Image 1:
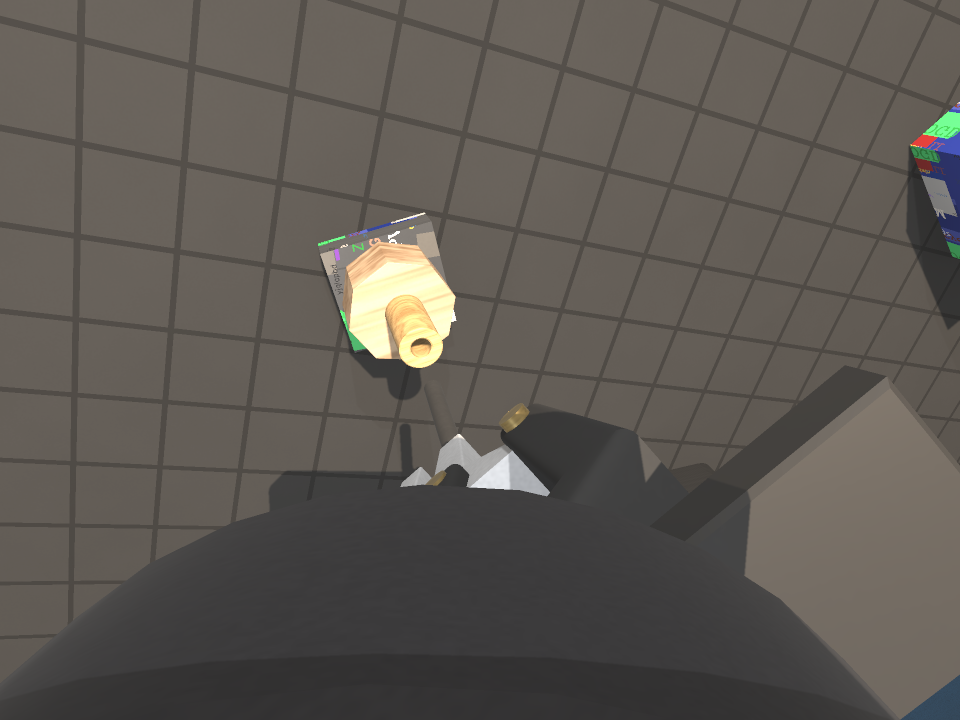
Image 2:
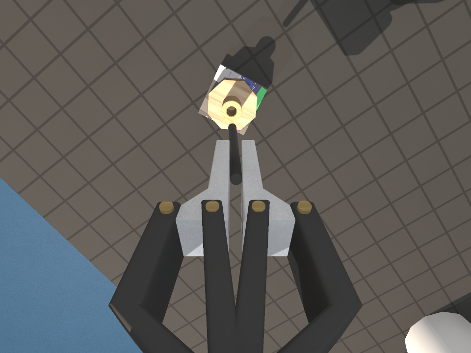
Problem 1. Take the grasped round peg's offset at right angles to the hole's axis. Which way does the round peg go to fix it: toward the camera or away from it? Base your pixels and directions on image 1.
Away from the camera, 3.9 mm.

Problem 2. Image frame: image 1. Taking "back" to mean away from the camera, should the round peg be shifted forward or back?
back

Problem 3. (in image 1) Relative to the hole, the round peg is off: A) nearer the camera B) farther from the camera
A

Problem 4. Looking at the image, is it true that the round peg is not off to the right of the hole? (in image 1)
Yes

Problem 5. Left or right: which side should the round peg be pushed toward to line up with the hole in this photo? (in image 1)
right

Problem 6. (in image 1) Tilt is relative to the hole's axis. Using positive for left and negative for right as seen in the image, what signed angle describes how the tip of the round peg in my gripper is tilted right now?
-3°

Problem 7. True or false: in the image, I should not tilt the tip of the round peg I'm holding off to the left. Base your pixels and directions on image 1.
False

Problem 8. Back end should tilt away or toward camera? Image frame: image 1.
away
